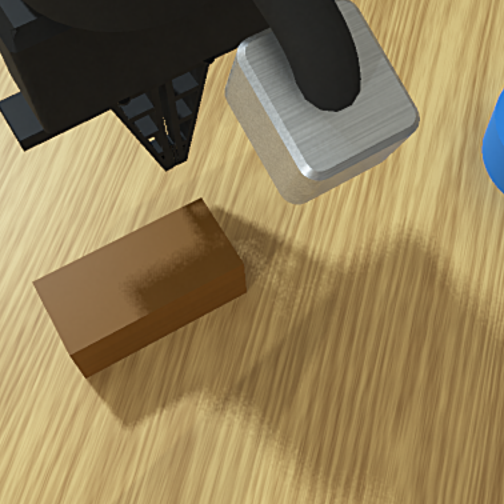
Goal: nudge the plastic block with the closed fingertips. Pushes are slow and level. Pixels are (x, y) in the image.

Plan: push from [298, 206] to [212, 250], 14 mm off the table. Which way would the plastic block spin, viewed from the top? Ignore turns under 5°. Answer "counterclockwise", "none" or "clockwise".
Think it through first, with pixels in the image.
In the image, it goes mostly left.
The center of mass is at [143, 287].
The push's line passes through the center of mass.
Pushing left, through the center of mass, slides it with almost no turn.
Answer: none
